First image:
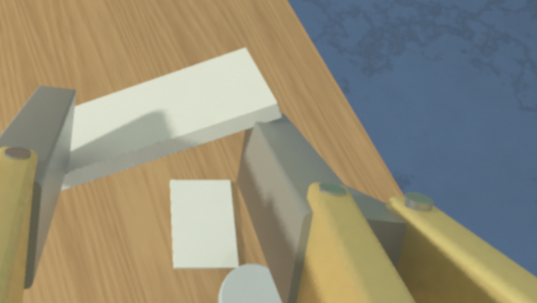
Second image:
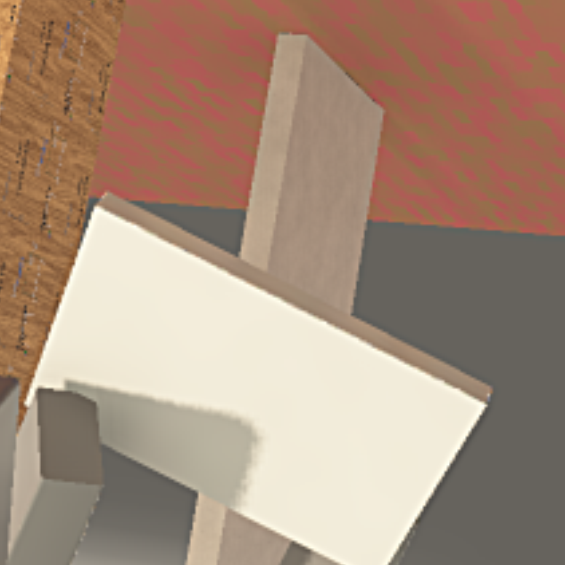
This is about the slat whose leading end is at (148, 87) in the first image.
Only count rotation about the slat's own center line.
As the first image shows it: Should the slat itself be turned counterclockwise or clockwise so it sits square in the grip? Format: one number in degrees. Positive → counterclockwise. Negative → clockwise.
-27
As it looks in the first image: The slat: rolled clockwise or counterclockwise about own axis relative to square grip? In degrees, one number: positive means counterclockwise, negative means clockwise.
27
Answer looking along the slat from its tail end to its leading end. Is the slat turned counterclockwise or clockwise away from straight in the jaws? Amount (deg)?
counterclockwise, 27°
